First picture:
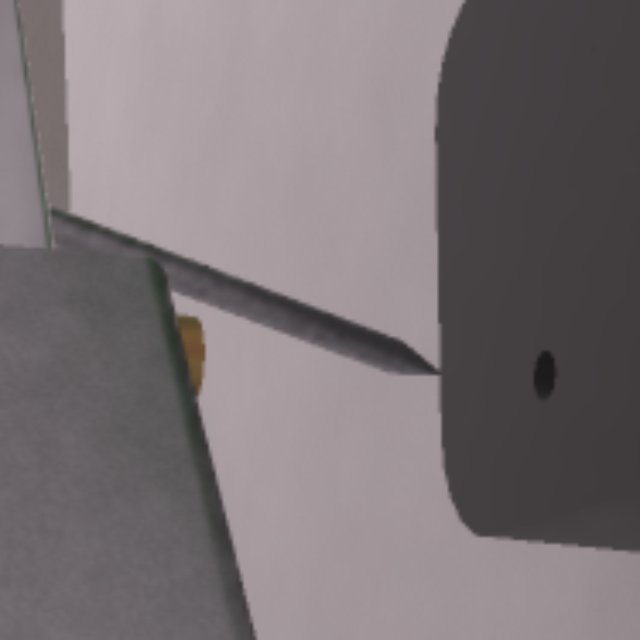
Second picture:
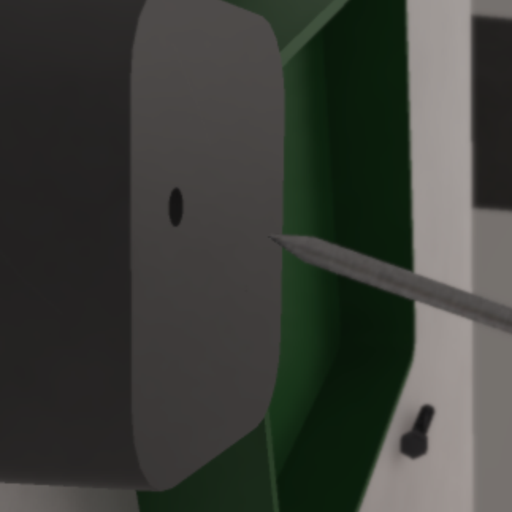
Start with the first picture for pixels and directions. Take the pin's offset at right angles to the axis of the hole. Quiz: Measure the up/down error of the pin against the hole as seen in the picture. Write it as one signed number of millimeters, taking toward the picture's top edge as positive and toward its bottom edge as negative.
-1 mm
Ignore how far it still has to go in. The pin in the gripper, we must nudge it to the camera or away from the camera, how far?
Away from the camera, 2 mm.
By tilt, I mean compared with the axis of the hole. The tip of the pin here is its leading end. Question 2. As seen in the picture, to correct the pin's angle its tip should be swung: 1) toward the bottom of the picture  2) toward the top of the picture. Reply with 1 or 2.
2
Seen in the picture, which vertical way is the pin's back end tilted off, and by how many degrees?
Up, 12.8°
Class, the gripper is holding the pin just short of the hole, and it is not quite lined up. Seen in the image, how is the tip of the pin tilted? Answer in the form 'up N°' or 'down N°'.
down 12.8°
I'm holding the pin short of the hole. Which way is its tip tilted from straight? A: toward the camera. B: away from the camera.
B
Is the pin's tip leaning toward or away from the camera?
It's leaning away from the camera.
